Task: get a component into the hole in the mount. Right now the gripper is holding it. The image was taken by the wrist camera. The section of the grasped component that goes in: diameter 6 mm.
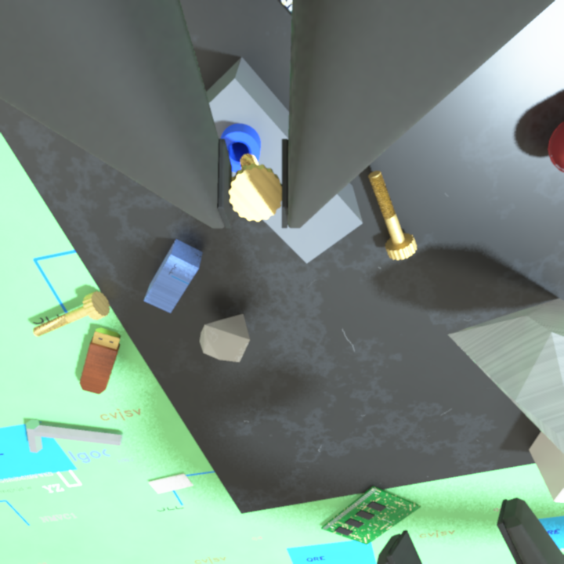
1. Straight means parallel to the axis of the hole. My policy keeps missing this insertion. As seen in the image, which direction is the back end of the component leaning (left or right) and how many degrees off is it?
Right, 4 degrees
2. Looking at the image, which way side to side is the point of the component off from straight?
Left
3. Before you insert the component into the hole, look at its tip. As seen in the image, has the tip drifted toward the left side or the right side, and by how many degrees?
The left side, 4 degrees
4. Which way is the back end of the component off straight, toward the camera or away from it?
Toward the camera, by 11°.
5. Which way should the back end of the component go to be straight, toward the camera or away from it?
Away from the camera, by 11°.
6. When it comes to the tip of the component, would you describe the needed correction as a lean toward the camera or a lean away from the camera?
Toward
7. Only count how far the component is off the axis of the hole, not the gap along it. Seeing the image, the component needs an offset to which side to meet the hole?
The left
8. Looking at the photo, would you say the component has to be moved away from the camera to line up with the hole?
Yes
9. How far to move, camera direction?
1.0 mm away from the camera.
